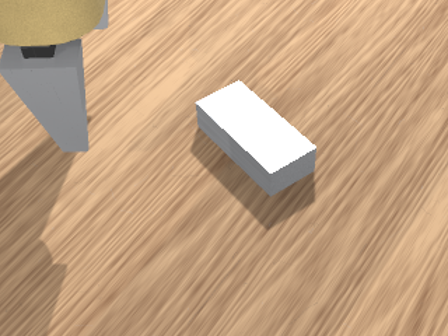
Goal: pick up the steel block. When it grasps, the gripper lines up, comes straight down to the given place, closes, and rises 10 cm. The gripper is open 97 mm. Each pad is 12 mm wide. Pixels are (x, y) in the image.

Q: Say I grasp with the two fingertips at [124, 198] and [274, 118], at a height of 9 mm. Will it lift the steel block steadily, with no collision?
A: Yes.
